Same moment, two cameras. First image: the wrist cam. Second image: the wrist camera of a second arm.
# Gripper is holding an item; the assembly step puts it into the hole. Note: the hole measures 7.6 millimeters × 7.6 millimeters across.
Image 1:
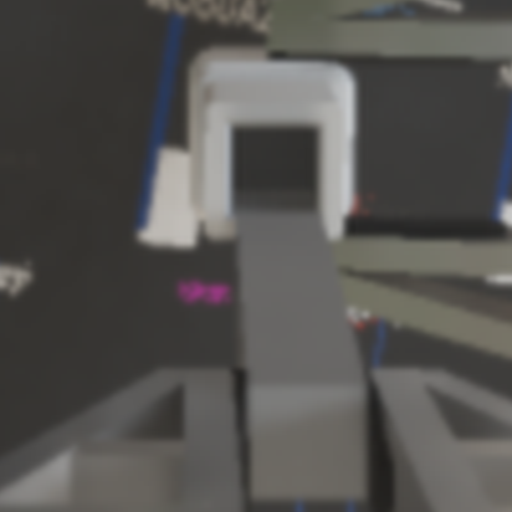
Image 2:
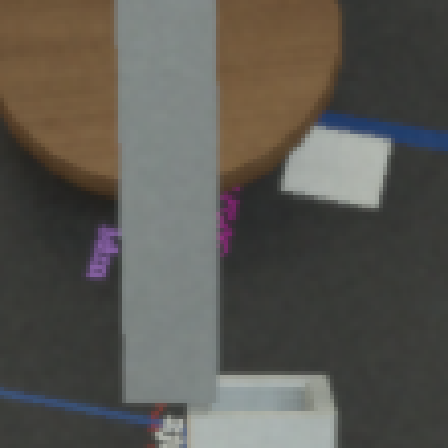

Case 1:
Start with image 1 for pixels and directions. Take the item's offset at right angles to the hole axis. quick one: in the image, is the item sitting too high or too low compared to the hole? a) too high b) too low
b
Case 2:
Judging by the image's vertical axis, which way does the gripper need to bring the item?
Up
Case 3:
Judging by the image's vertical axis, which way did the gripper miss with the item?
Down
